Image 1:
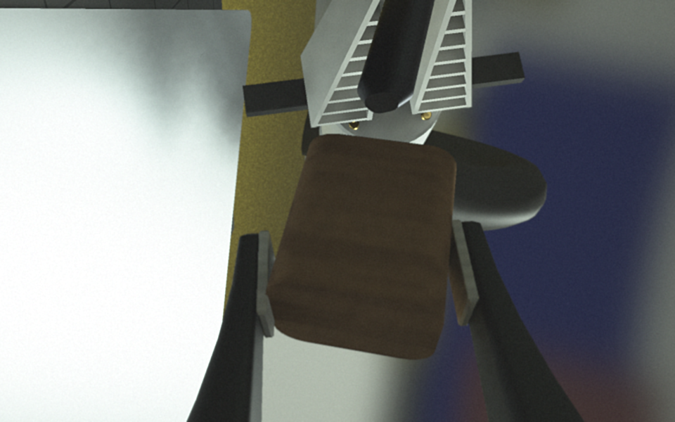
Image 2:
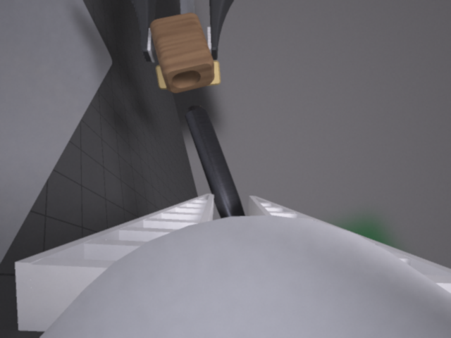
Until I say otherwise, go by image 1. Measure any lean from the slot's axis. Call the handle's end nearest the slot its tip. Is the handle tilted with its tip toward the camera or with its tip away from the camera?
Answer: It's tilted 3° with its tip away from the camera.

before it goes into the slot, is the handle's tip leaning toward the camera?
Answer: no

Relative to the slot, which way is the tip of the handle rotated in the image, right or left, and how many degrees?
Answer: Left, 3 degrees

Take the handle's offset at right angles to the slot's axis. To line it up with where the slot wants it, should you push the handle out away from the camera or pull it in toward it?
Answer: Push out

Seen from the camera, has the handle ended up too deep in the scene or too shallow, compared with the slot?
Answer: Too shallow
